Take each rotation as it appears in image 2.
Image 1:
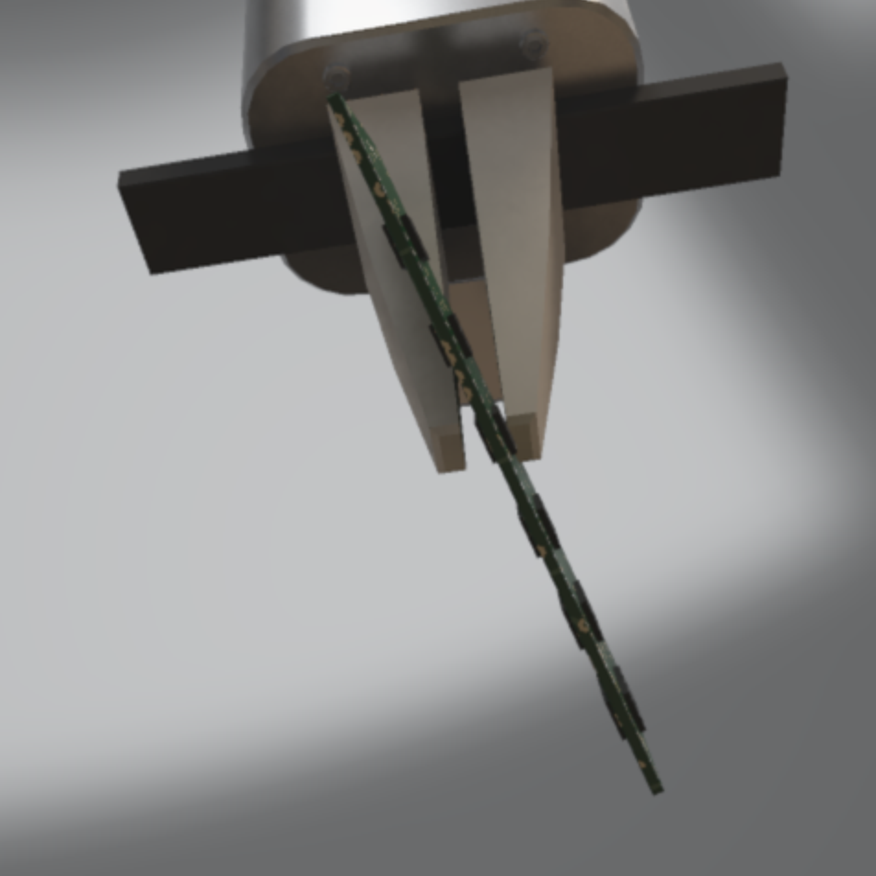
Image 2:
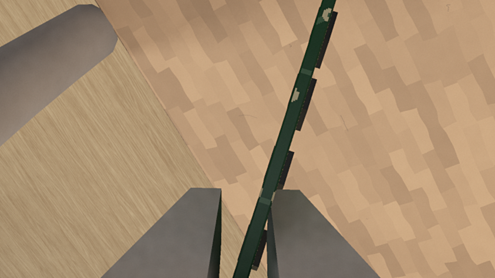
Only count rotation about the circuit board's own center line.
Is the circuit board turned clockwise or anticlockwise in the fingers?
clockwise
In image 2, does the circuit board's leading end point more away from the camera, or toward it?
away
